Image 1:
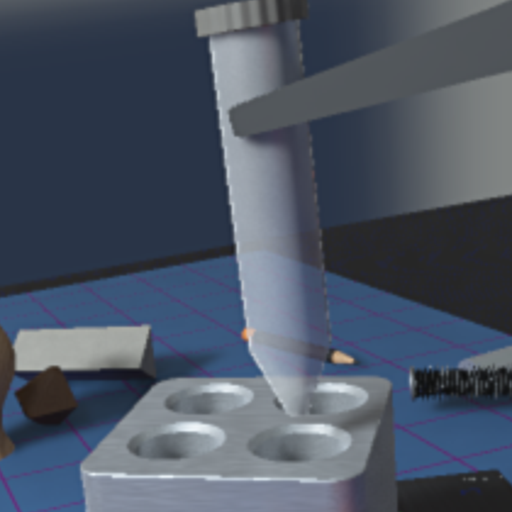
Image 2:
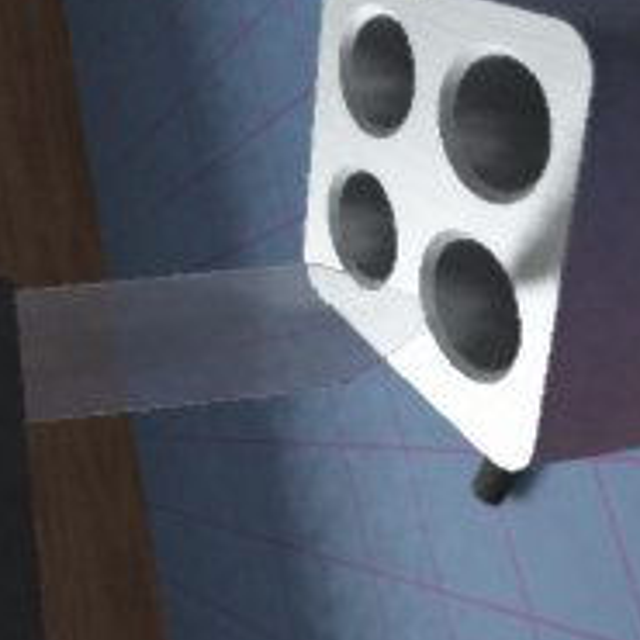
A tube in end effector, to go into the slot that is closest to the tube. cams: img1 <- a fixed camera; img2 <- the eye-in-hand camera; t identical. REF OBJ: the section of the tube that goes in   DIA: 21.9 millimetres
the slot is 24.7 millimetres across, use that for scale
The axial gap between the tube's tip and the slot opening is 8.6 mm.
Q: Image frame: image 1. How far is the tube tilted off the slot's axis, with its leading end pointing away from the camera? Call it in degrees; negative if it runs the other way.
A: -1

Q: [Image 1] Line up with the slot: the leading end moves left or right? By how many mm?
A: 0 mm

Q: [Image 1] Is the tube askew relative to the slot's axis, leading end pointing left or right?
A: Right

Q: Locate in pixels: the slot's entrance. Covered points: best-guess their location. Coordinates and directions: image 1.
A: (299,442)

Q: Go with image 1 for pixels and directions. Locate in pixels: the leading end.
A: (298,413)

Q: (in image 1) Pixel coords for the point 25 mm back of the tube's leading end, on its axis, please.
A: (288,325)

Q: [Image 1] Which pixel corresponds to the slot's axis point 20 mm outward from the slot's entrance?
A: (293,373)

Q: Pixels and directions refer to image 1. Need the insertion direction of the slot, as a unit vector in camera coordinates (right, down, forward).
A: [0.12, 0.94, 0.31]

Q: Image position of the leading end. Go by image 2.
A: (425,313)

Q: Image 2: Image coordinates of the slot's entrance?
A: (466,305)

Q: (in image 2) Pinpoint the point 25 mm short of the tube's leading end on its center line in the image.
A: (298,326)

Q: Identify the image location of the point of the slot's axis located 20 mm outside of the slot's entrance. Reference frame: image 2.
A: (368,318)

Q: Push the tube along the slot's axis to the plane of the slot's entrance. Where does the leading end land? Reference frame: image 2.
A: (467,307)

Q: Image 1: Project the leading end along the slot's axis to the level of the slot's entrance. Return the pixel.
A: (300,442)

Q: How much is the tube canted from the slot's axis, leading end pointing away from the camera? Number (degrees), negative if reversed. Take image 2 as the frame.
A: -2

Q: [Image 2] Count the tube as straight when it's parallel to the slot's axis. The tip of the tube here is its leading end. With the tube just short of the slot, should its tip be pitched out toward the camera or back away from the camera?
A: Back away from the camera
